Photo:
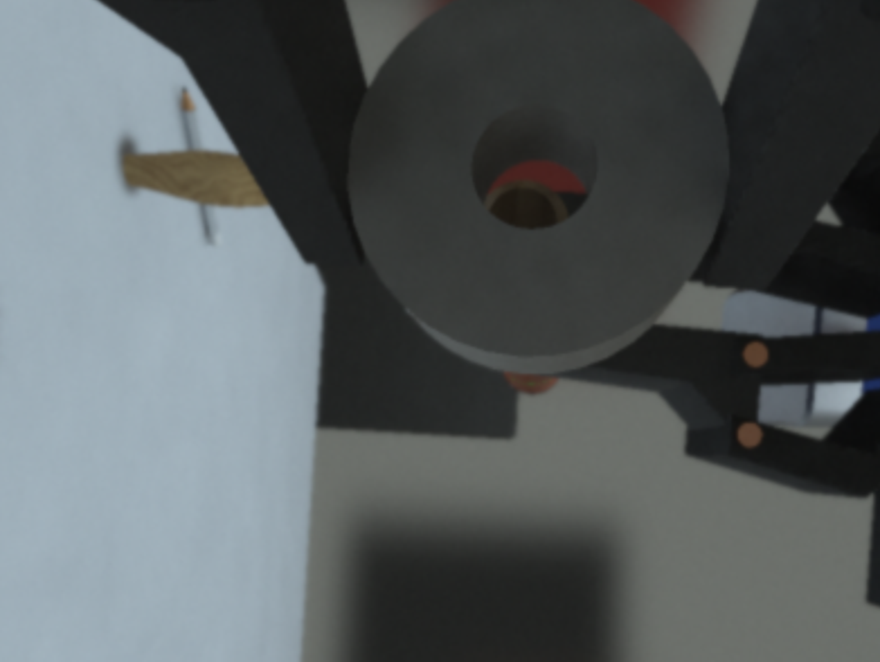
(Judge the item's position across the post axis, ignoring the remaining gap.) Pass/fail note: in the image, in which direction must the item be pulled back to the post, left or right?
Left
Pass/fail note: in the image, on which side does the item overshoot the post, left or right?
Right
